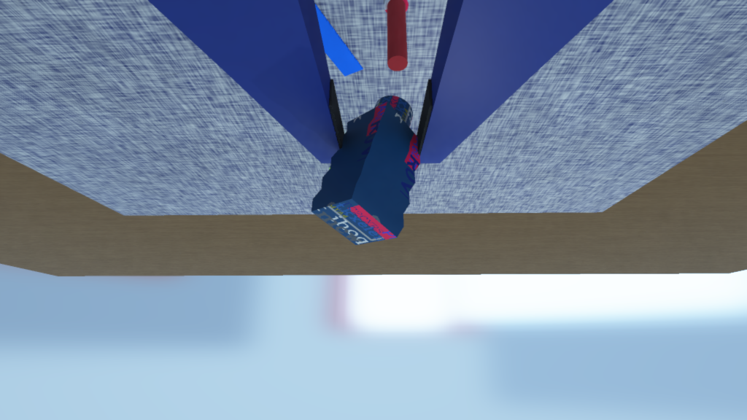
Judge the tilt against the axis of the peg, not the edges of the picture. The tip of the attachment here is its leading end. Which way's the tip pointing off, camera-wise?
Away from the camera.
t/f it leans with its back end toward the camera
true
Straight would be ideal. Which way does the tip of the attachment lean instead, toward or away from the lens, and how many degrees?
Away from the lens, 12°
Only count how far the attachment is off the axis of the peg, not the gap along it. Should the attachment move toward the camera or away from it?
away
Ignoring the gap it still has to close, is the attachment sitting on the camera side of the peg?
Yes
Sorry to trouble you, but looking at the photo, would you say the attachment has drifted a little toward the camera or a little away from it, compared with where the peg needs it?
toward
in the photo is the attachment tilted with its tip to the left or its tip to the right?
right
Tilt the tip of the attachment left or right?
Left
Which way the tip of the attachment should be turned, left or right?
It should be turned to the left.
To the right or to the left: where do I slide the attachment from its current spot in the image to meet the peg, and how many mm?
To the right, 1.6 mm
